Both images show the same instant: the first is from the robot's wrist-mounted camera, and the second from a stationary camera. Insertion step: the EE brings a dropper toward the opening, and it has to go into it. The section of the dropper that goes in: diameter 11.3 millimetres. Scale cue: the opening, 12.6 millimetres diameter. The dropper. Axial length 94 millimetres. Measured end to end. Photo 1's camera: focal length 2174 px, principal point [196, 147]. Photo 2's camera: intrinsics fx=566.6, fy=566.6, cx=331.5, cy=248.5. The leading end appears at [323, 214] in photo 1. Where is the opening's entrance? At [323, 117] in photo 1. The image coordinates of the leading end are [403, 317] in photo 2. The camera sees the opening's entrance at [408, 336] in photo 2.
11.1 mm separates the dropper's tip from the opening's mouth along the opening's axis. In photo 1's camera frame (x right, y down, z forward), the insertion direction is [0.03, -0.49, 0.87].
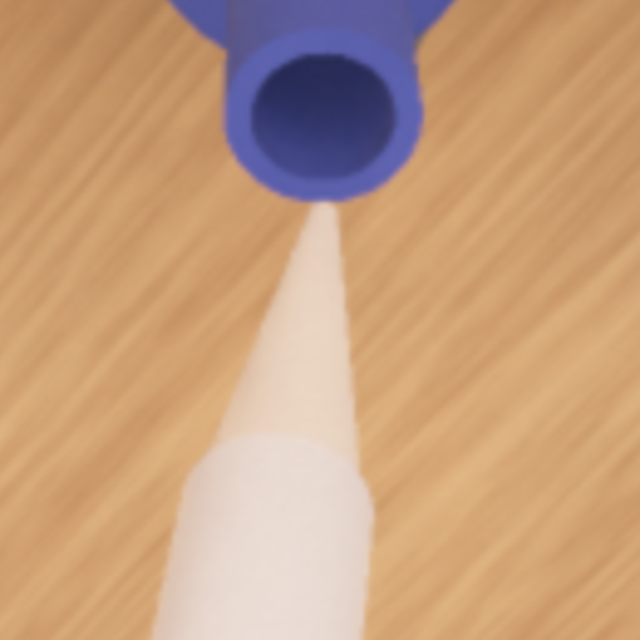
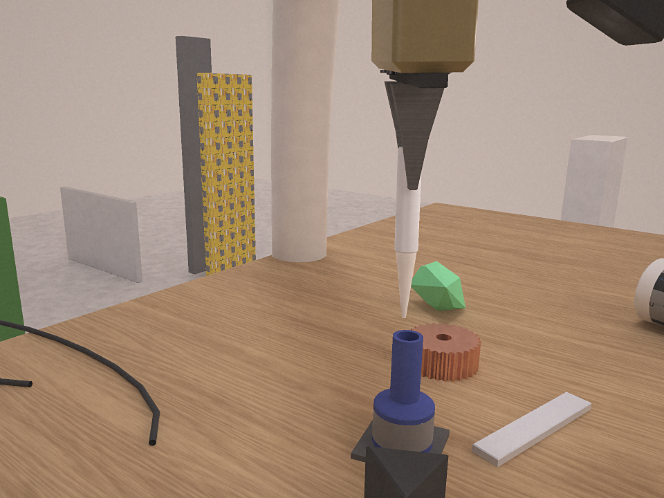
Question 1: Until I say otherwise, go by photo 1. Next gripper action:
Swing the dropper's rear end 6° right, pivoting on its leading end. Move the dropper 0.0029 m toward the camera. Then guide it straight in.
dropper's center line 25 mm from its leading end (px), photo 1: [295, 393]
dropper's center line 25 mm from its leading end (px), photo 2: [405, 273]
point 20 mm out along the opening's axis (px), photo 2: [409, 302]
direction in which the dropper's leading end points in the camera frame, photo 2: [-0.01, 0.99, 0.17]
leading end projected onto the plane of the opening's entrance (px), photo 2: [402, 335]
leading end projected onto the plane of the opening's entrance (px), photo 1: [320, 147]
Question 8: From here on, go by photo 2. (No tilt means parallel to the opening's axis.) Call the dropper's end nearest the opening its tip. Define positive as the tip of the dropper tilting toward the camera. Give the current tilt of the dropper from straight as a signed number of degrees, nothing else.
6
